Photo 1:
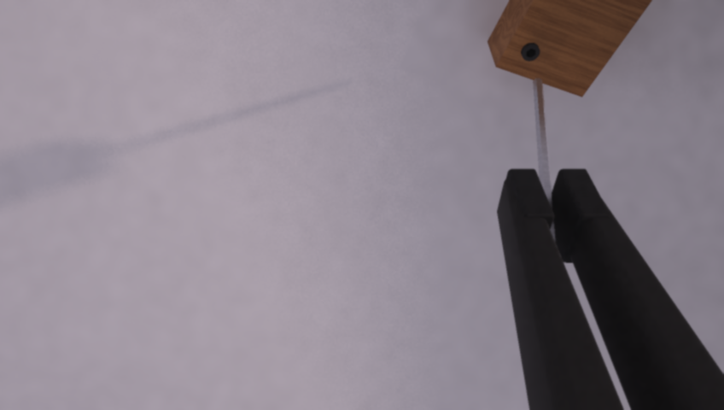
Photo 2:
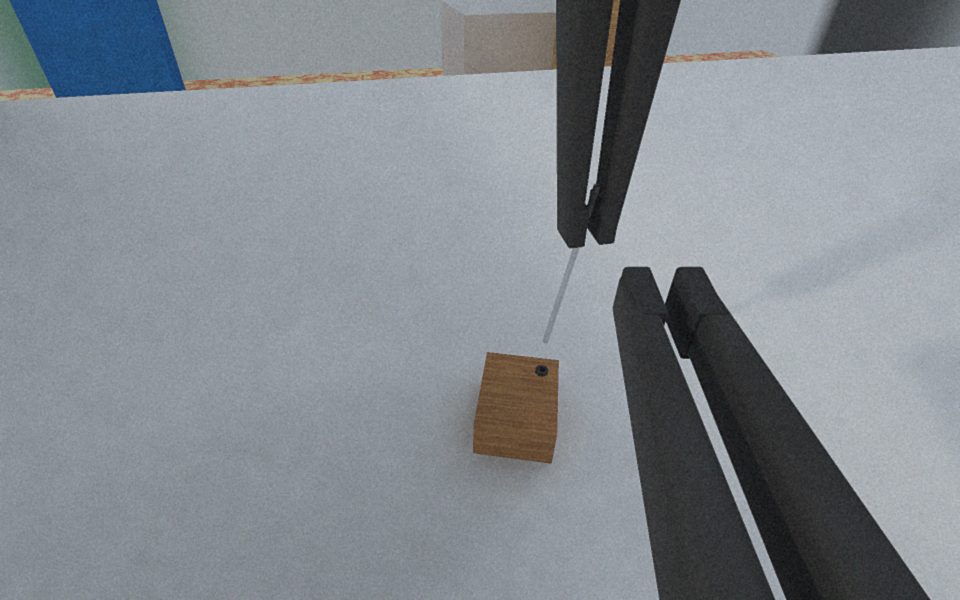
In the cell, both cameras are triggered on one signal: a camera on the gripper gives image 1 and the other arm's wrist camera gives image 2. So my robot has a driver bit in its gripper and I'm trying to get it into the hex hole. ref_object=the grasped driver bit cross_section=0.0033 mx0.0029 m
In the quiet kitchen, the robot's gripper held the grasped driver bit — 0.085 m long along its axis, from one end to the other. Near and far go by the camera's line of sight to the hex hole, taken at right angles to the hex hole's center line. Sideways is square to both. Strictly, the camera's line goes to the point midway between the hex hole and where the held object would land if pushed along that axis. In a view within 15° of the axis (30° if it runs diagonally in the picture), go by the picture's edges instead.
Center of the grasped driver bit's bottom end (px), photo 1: (537, 81)
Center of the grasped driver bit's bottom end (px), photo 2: (545, 341)
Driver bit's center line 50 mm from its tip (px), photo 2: (573, 257)
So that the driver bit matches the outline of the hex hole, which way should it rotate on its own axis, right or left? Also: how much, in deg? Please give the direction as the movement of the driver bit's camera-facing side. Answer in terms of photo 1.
Unclear from this view: somewhere between 10° right and 41° right. I'd look again from closer, or from another side.
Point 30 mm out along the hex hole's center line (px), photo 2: (548, 326)
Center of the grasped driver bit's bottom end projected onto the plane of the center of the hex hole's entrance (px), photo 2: (541, 365)
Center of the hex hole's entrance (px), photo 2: (542, 369)
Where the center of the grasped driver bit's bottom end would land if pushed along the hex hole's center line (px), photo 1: (527, 59)
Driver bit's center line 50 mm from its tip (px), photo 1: (544, 169)
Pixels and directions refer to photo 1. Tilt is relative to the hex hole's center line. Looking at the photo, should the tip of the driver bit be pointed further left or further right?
It should be pointed further left.
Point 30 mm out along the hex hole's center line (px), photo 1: (549, 93)
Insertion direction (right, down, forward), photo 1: [0.04, -0.67, 0.74]
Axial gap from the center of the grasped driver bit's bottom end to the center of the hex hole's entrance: 17.3 mm
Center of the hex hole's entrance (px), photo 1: (531, 53)
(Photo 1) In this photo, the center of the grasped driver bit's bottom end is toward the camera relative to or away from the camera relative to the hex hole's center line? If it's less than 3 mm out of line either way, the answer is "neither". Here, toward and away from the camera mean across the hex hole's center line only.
neither
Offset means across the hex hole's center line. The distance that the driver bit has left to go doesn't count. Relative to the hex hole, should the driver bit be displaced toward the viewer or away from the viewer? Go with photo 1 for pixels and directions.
Toward the viewer
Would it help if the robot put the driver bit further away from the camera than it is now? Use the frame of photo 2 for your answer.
No
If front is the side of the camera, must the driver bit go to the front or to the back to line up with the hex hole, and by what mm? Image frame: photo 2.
To the front, 2.6 mm.
